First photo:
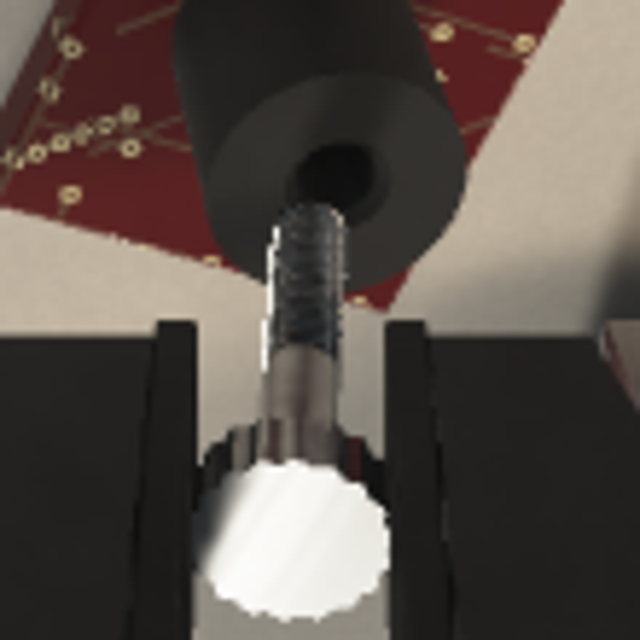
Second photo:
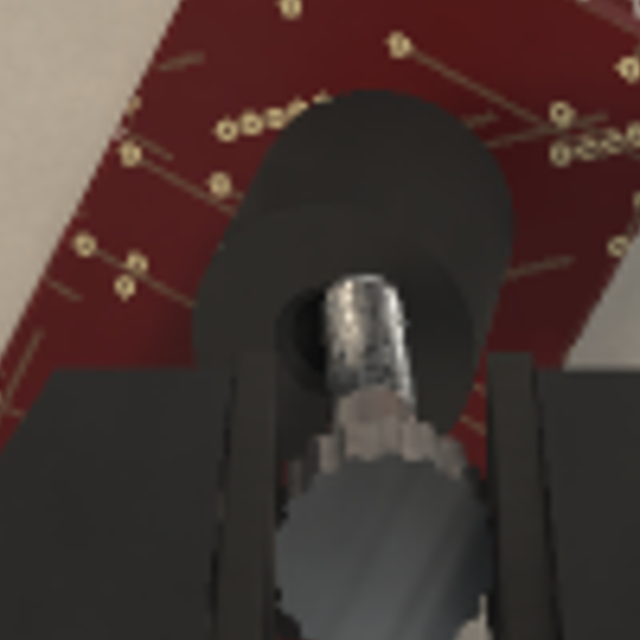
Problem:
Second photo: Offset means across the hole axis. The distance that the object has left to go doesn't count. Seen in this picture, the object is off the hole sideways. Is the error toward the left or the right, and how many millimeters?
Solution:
Toward the right, 0.8 mm
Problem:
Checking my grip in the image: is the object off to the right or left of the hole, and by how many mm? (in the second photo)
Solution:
Right, 0.8 mm
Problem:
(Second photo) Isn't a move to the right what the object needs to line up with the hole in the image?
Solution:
No
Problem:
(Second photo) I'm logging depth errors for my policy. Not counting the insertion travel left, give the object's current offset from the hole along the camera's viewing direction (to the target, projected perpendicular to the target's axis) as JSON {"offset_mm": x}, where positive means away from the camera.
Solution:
{"offset_mm": -2.6}
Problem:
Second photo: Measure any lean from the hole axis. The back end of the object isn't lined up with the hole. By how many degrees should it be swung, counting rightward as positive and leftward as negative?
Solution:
-12°
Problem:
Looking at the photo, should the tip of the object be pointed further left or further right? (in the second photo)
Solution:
It should be pointed further right.
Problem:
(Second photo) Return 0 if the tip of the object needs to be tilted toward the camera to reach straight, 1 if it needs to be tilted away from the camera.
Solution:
0
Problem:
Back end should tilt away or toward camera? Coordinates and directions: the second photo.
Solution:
away
